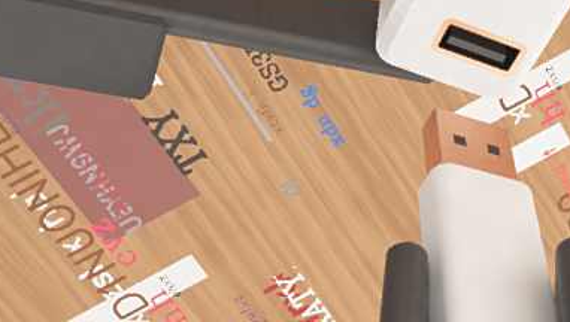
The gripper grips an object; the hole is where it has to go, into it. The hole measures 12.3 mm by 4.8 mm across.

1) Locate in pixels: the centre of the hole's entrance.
(479, 48)
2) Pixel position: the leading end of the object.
(465, 127)
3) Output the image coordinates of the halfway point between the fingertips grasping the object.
(492, 281)
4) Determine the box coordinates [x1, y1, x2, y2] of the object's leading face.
[421, 105, 508, 148]
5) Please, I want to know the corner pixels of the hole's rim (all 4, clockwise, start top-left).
(449, 23), (521, 49), (507, 72), (436, 46)
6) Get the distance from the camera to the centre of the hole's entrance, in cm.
14.5 cm
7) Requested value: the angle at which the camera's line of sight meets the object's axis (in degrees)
44°
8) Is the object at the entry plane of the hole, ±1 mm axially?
No
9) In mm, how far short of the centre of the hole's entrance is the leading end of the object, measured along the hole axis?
13.5 mm
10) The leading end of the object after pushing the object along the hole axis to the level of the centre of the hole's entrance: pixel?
(463, 70)
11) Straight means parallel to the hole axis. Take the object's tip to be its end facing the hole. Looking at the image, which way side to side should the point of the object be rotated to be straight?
Right
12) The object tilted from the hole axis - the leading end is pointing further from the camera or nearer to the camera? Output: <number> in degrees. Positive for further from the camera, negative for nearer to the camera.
-2
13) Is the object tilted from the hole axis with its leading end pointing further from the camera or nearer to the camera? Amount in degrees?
Nearer, 2°
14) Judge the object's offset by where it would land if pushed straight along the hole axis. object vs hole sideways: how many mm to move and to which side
2.6 mm, right
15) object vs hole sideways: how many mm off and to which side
2.6 mm, left
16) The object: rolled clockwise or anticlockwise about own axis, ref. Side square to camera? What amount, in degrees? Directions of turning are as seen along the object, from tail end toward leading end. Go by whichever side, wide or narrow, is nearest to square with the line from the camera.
Clockwise, 33°
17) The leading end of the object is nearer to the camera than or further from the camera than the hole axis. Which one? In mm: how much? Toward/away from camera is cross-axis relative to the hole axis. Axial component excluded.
Further, 4.2 mm
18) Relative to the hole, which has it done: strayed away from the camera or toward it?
away
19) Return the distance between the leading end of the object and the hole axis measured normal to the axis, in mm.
4.9 mm
